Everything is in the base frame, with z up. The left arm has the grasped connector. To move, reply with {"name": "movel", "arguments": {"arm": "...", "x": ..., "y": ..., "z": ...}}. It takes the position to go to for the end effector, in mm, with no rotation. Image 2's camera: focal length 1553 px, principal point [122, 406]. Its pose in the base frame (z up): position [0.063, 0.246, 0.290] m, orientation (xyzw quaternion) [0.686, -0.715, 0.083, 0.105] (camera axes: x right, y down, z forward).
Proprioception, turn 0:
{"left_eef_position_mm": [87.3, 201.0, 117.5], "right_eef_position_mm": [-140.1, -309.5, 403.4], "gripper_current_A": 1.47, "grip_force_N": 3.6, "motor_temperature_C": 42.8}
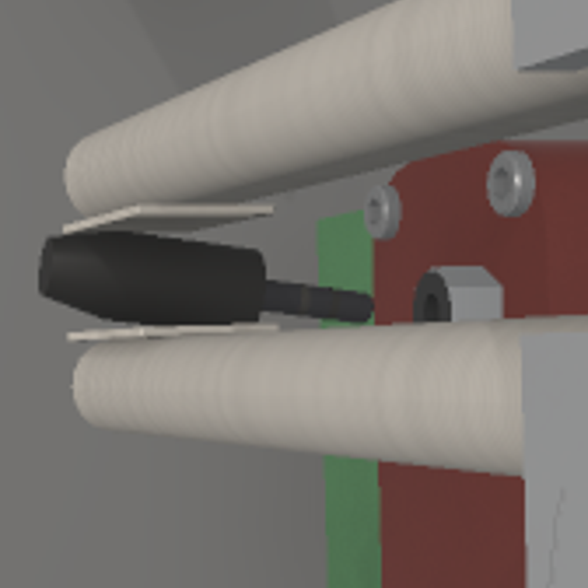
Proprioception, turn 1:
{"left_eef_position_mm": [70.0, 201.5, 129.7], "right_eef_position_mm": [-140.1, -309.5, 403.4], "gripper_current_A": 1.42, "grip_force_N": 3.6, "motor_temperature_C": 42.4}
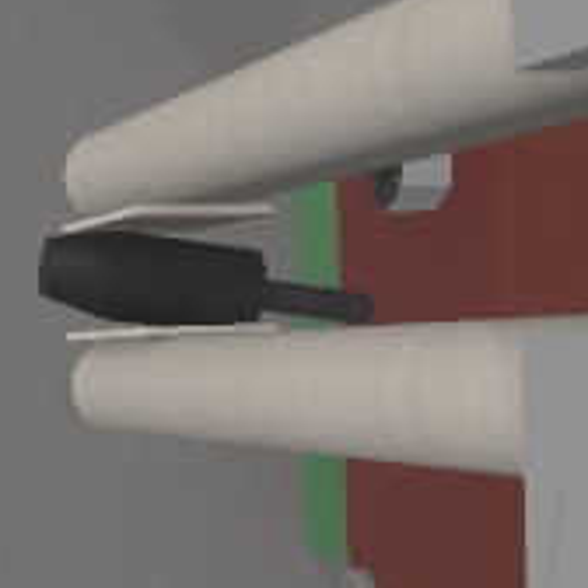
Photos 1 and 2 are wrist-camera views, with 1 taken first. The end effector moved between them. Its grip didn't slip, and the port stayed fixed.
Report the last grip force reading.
3.6 N
